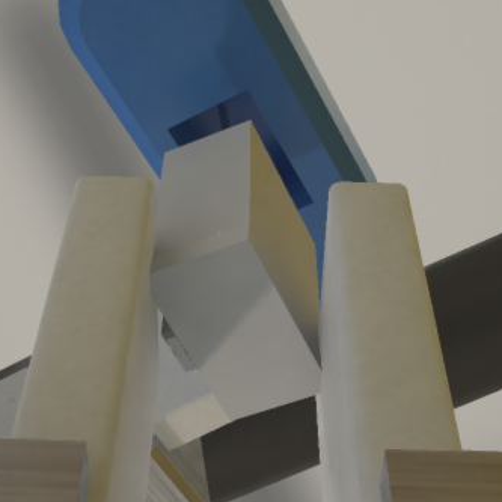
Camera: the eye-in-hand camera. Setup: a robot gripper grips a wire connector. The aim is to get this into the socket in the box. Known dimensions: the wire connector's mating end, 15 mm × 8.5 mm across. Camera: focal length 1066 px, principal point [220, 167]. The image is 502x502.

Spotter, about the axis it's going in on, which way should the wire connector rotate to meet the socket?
Counterclockwise
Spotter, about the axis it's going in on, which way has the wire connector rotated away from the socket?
Clockwise
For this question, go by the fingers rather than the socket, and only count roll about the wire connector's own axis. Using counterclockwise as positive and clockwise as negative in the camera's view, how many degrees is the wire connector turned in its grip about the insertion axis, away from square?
+25°
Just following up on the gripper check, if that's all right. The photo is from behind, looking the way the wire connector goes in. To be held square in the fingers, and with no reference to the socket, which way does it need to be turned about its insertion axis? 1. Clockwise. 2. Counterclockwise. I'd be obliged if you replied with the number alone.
1
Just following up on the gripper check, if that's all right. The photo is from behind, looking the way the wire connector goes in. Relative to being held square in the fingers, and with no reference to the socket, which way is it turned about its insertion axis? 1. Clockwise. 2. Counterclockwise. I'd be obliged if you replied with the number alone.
2
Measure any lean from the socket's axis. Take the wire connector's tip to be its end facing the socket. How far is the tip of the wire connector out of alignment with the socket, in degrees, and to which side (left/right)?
7 degrees, right
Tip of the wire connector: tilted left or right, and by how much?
Right by 7°
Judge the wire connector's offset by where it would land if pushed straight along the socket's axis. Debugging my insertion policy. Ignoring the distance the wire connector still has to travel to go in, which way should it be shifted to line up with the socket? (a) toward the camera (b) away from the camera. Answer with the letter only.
b
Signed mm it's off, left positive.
0.6 mm
